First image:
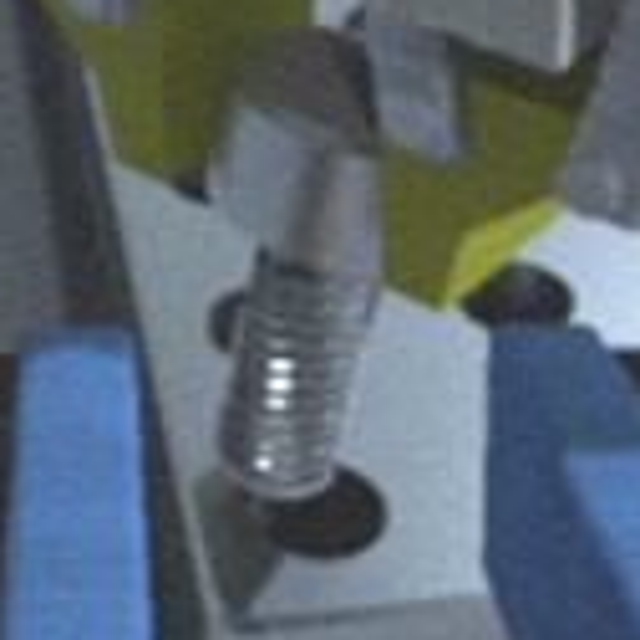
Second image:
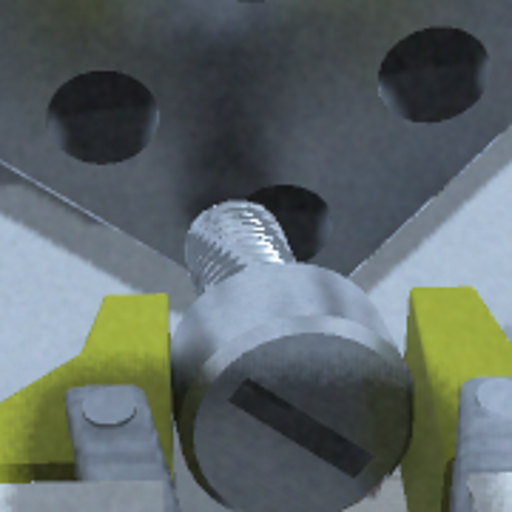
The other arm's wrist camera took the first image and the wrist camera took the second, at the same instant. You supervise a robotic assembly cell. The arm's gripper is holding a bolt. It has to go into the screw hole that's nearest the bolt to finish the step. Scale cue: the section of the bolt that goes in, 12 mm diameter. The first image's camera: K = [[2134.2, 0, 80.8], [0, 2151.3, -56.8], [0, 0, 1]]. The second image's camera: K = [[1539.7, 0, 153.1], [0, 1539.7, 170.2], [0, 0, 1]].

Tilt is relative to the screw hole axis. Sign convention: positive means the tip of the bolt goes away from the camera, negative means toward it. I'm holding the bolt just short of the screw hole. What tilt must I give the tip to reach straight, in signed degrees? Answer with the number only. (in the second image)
-11

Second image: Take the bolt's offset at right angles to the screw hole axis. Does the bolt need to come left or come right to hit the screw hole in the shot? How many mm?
Right, 5.7 mm

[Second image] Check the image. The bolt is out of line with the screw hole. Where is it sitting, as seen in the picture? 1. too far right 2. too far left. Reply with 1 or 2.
2

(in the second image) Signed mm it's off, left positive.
5.7 mm

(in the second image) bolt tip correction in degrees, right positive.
6
